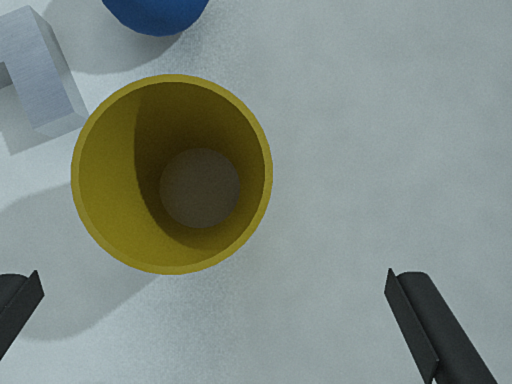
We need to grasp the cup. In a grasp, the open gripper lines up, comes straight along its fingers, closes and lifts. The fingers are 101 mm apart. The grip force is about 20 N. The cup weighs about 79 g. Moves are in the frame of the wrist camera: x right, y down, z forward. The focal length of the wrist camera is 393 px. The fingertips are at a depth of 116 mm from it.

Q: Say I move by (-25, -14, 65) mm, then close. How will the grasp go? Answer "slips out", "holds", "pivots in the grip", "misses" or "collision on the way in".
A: holds

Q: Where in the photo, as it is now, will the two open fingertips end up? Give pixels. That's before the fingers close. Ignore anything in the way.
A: (64, 218) and (285, 217)

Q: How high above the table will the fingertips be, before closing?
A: 84 mm
